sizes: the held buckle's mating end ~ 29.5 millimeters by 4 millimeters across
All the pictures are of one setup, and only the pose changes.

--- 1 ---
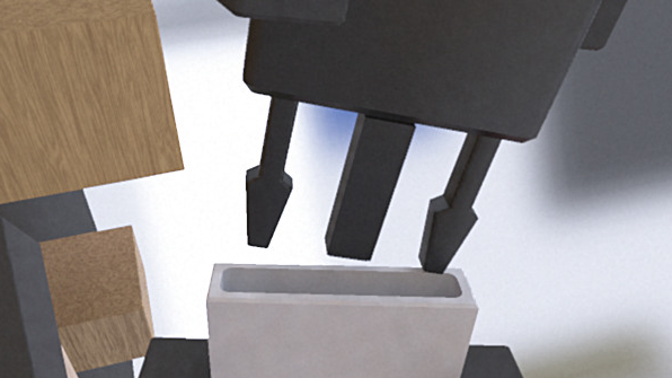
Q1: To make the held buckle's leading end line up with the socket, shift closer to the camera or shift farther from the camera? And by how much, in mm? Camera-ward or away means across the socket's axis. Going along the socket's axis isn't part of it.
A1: 3 mm closer
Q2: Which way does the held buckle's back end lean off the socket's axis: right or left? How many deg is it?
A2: 10° right
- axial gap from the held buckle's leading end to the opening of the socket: 2 mm

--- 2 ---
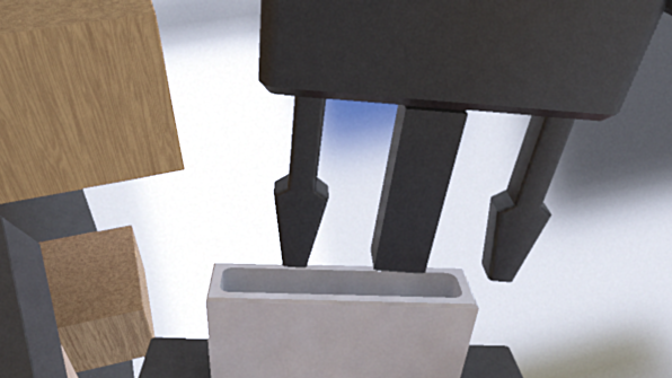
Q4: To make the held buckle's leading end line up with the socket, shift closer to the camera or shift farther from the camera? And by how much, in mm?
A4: 5 mm farther
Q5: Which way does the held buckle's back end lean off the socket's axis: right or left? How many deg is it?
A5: 3° right
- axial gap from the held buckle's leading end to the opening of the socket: 7 mm

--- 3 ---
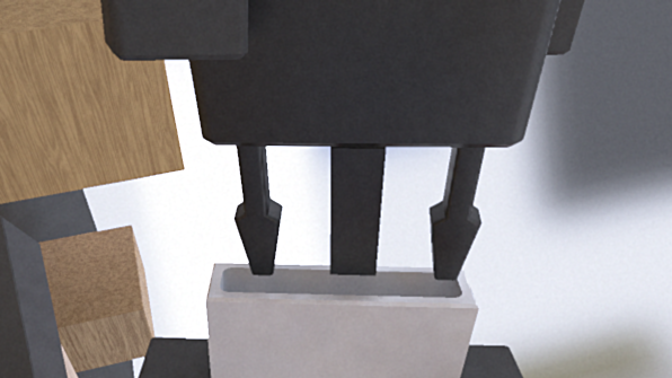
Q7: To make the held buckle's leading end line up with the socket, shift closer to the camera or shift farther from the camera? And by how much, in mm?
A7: 2 mm closer
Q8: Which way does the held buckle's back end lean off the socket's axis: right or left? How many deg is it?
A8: 3° left
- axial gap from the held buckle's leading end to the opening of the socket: 1 mm
